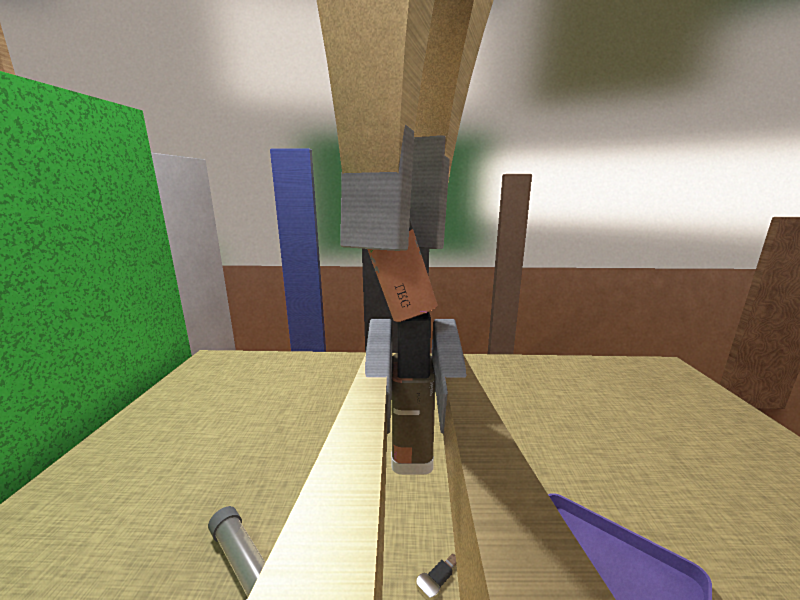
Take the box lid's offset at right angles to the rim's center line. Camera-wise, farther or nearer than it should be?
Nearer
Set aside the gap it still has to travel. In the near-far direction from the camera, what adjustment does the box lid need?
Move it farther from the camera.
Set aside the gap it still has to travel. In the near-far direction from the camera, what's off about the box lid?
It's too near the camera.
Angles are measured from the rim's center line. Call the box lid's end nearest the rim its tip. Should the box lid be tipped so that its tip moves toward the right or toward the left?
Its tip should move toward the left.
